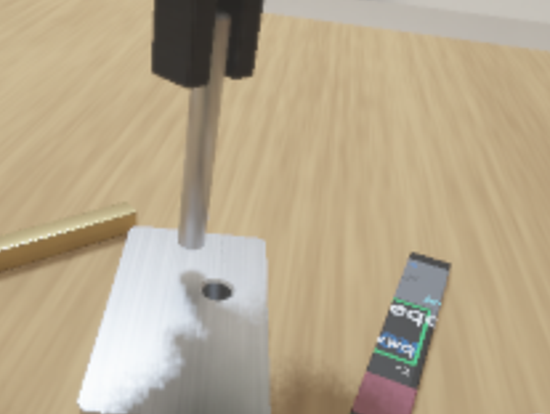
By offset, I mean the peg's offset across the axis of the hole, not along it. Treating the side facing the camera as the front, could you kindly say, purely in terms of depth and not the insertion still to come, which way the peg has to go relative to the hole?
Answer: Toward the front
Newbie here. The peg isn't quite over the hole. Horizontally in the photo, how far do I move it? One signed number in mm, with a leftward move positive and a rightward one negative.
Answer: -9.4 mm
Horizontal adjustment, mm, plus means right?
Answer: 9.4 mm
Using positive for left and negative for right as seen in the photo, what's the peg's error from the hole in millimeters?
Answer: +9.4 mm
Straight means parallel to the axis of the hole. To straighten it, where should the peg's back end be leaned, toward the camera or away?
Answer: It should be leaned toward the camera.
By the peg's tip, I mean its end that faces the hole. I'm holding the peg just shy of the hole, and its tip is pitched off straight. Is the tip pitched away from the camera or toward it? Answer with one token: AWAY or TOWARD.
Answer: TOWARD
